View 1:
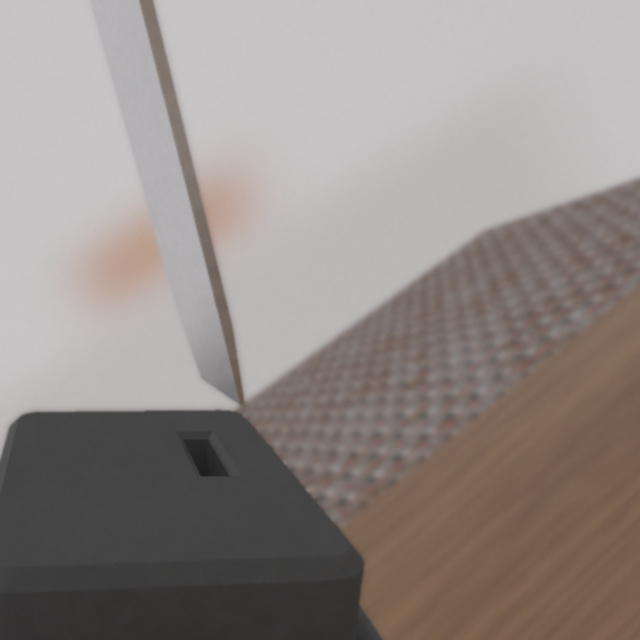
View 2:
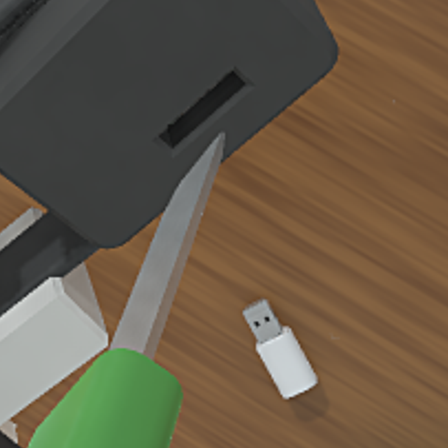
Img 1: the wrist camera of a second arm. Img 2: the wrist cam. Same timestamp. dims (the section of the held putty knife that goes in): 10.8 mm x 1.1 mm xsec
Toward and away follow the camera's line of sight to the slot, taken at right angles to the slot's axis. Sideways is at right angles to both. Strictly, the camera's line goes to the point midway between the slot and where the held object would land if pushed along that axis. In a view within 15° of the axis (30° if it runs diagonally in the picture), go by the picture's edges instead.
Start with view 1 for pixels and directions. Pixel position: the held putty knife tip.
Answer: (222, 390)

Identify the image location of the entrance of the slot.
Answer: (205, 451)

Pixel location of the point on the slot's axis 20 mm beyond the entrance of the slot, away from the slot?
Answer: (215, 256)

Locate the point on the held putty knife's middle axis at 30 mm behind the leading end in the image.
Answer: (134, 60)

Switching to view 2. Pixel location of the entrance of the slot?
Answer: (202, 113)

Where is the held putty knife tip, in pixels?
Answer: (201, 159)

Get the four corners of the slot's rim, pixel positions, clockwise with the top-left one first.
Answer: (158, 139), (233, 73), (247, 86), (173, 151)

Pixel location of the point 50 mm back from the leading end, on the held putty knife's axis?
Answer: (117, 385)

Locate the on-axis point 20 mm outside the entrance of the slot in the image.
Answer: (229, 201)

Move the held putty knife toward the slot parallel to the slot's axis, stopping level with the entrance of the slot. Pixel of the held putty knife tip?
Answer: (192, 129)

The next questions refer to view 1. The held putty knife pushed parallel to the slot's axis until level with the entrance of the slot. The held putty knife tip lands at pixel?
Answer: (218, 459)

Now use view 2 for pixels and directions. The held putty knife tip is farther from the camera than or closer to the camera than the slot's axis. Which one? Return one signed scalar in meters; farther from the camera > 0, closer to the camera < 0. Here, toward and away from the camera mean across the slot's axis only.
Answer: 0.002

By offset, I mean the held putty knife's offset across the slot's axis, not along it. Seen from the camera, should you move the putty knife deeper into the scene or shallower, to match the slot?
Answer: Shallower

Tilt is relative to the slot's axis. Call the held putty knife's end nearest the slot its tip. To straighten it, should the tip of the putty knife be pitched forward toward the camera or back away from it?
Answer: The tip should be pitched forward toward the camera.

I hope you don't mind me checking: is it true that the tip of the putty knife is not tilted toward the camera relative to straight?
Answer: Yes

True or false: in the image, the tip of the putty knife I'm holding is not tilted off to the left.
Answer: True

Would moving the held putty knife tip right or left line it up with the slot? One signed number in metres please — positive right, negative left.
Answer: 0.002

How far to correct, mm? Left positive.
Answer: -2 mm

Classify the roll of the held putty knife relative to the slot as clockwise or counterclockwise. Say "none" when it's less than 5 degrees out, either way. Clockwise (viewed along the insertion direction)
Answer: Counterclockwise
